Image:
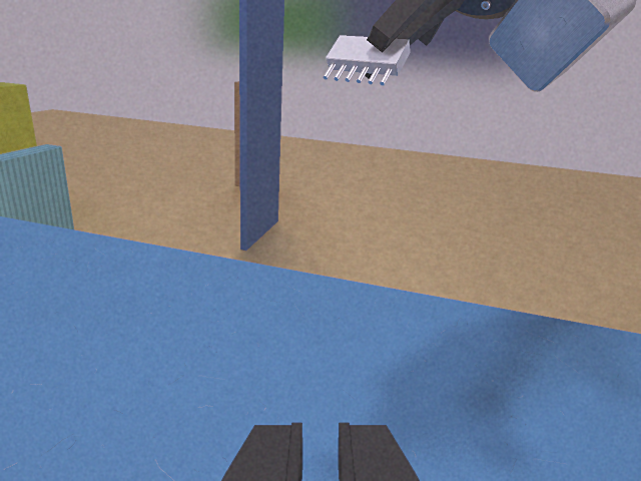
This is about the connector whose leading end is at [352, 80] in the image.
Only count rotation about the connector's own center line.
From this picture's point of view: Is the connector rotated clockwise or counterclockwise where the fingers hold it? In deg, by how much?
counterclockwise, 29.4°
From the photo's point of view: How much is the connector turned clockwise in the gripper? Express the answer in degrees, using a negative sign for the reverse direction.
-29.4
